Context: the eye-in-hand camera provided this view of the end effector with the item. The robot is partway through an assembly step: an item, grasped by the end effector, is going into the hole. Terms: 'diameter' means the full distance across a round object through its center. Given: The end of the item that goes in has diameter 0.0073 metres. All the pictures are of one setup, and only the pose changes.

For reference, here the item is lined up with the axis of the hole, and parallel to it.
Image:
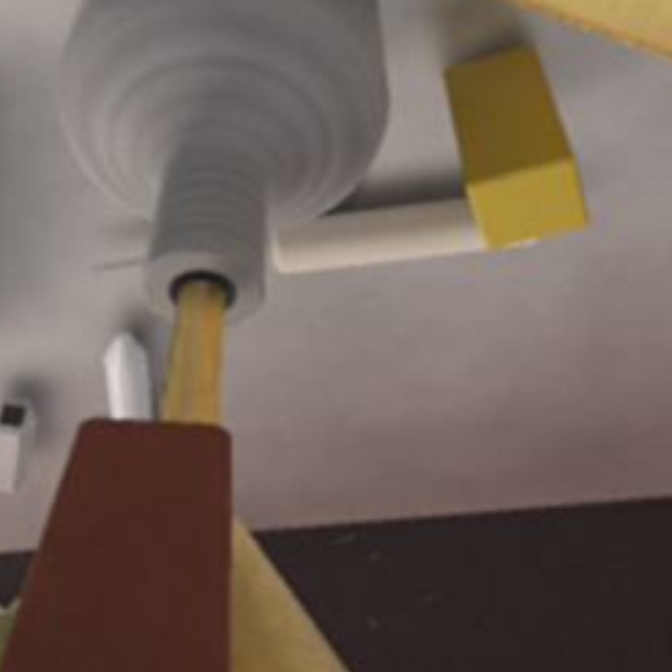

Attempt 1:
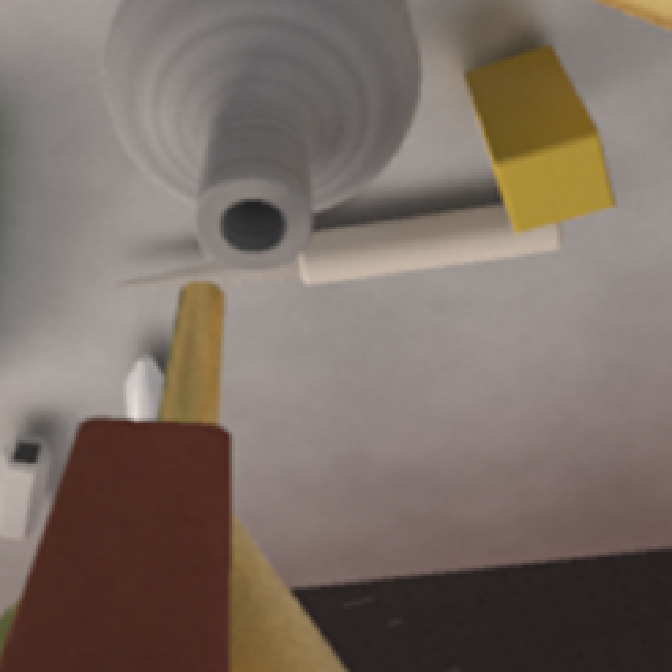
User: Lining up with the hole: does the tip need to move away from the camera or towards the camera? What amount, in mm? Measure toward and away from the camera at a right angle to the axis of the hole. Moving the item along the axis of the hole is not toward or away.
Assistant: towards, 5.8 mm

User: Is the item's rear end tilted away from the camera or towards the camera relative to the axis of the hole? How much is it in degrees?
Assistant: away, 7°

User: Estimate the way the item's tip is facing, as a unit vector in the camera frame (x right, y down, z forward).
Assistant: [0.02, -0.64, 0.76]

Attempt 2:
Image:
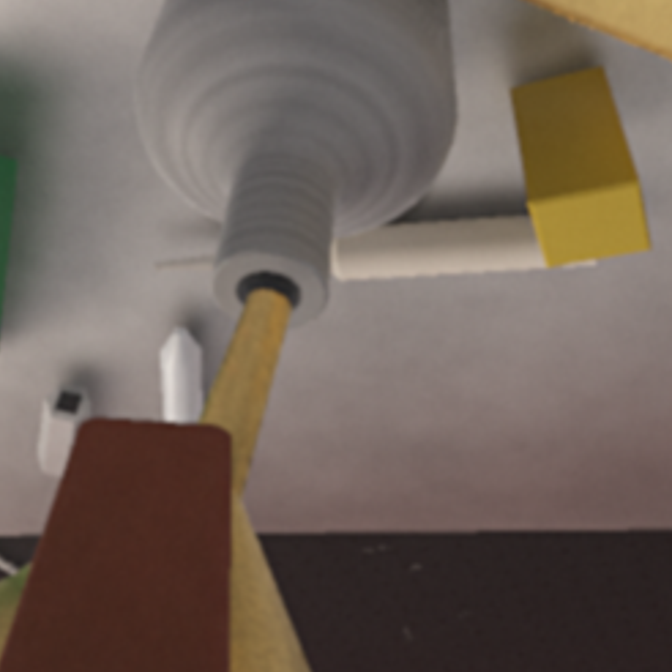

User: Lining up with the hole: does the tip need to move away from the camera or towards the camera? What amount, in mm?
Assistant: away, 2.8 mm

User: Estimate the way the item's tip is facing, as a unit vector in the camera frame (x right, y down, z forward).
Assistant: [0.24, -0.61, 0.75]

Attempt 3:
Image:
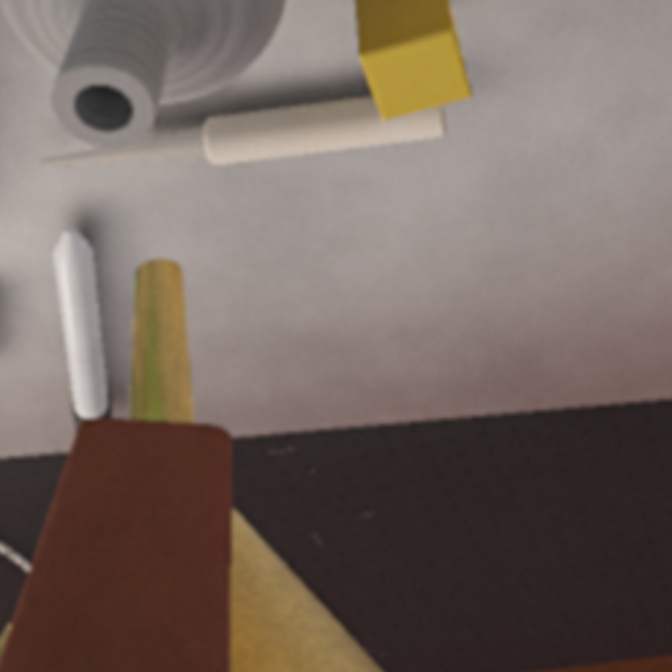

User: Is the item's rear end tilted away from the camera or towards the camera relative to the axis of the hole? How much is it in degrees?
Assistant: away, 2°

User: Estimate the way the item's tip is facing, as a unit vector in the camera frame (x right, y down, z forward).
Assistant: [-0.11, -0.70, 0.71]

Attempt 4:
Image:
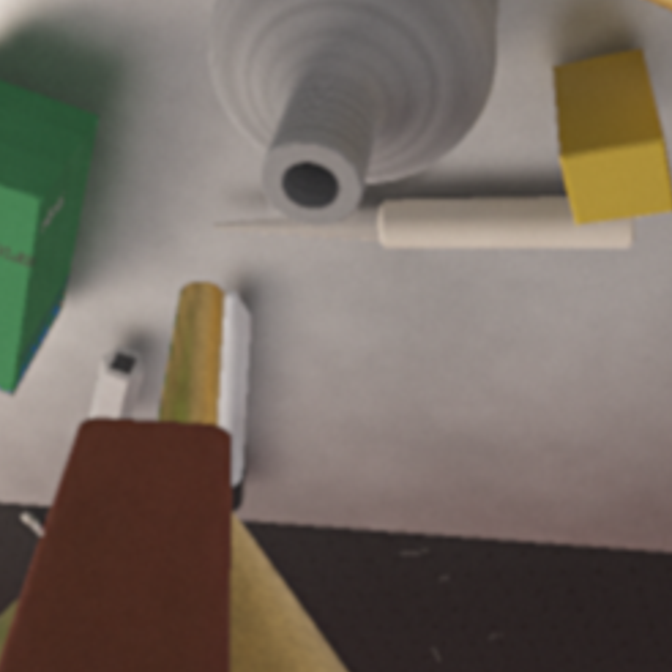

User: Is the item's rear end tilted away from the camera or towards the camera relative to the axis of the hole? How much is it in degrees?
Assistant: away, 2°

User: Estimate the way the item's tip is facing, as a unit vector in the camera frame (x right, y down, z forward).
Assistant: [0.02, -0.64, 0.76]

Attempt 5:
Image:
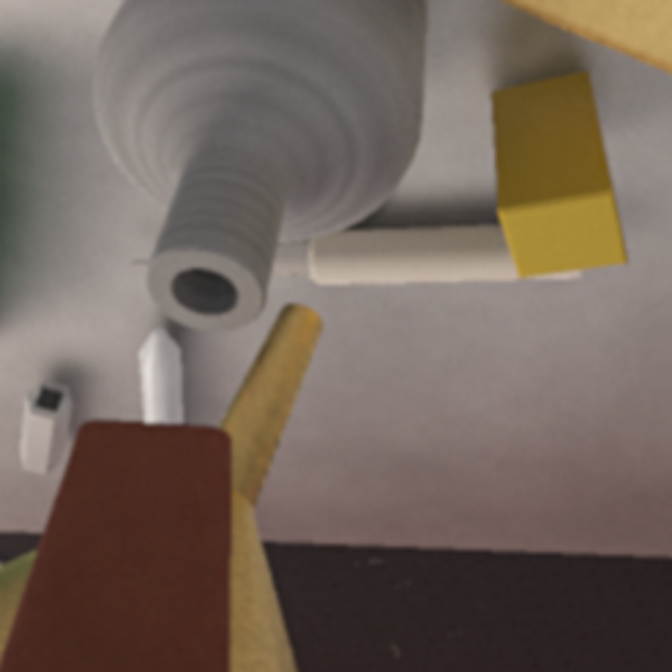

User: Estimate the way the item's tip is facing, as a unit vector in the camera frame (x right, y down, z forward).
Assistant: [0.34, -0.58, 0.74]

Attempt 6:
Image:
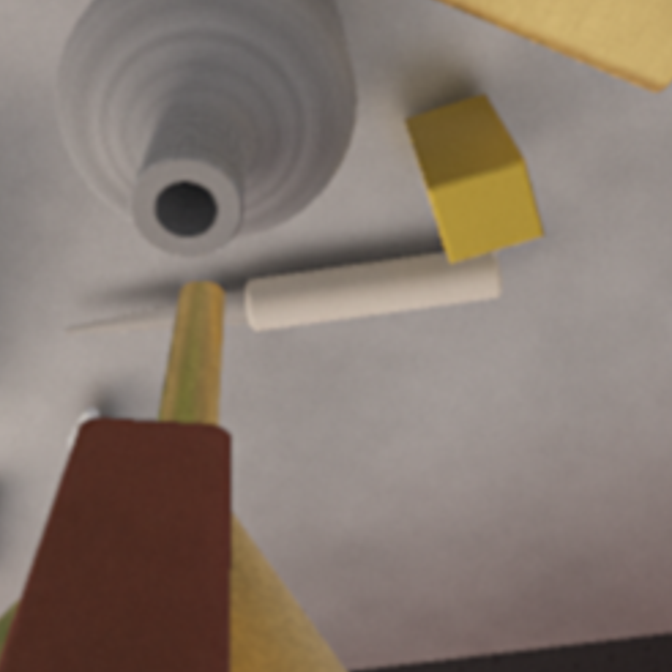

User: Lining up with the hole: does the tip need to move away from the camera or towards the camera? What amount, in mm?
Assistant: towards, 4.9 mm

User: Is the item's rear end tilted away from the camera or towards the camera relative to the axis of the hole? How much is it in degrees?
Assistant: away, 16°

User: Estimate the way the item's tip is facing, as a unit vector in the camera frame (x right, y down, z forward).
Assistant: [0.02, -0.64, 0.76]
